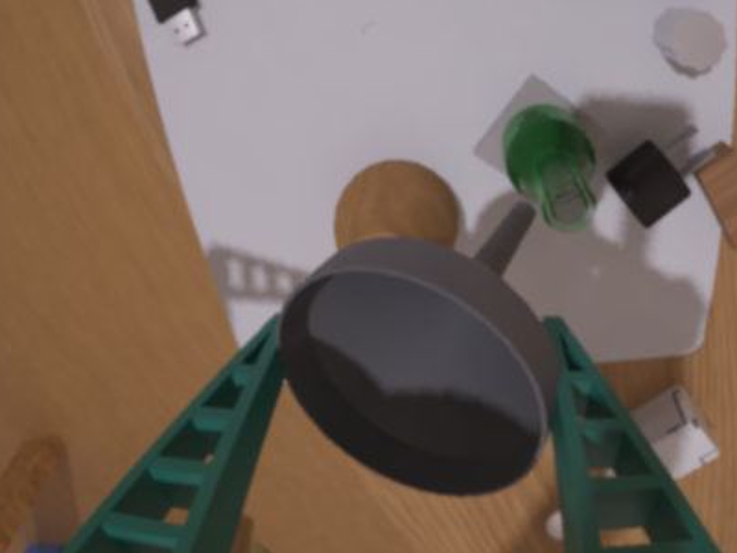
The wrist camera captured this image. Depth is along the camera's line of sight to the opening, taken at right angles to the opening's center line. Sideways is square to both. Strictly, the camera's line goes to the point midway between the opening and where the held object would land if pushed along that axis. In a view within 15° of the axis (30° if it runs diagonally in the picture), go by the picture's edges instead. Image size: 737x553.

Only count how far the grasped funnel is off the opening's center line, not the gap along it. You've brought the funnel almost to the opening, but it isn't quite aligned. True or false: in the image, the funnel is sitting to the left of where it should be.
True
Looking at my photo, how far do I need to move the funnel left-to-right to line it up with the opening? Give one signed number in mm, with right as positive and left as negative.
+13.0 mm
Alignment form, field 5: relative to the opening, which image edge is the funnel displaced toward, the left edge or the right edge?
Left edge
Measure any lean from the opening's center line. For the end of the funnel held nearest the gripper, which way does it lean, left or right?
left
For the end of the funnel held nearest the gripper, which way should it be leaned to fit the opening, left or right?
right
